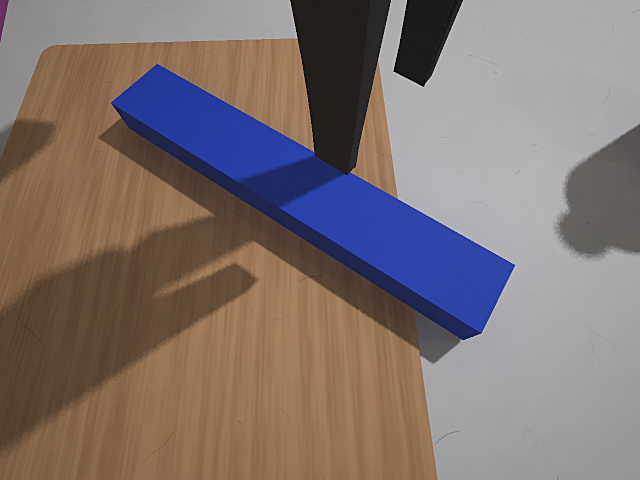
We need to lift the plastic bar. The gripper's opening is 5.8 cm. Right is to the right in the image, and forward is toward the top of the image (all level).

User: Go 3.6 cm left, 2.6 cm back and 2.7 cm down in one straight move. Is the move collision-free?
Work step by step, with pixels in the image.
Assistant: Path of the gripper's tip: [375, 116] to [301, 193]
Height above the table: 7.0 cm to 4.4 cm
Nothing is in the way.
Answer: Yes.
